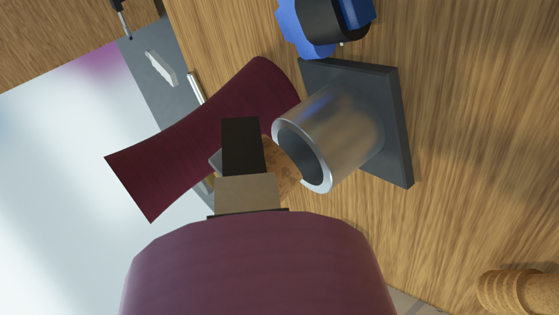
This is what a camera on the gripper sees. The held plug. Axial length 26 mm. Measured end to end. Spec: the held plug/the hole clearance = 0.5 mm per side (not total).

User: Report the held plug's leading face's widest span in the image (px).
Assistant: 59 px

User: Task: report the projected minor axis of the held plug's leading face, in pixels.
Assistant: 8 px

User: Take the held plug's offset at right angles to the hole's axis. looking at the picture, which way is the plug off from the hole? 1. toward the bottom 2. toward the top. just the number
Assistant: 2

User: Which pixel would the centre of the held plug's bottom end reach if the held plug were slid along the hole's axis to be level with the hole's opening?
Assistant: (290, 150)

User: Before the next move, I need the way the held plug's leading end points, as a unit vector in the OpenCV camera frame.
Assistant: [0.74, -0.66, 0.13]

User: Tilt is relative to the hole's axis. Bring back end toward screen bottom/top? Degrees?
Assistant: Toward screen top, 6°

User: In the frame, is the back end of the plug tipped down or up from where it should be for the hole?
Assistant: down

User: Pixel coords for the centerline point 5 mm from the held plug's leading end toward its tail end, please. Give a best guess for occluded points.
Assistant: (274, 163)

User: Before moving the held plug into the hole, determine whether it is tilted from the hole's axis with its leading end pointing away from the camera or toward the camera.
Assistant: Toward

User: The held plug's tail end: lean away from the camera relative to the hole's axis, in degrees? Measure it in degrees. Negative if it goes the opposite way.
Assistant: 13

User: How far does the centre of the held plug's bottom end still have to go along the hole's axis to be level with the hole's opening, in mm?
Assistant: 4.9 mm

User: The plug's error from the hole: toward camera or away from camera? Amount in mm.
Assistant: Away from camera, 3.1 mm.

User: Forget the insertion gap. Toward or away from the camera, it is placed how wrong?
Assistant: Too far away from the camera

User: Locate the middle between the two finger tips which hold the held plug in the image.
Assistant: (244, 171)

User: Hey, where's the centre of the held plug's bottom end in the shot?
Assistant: (282, 156)

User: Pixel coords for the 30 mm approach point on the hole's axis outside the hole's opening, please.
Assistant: (244, 197)
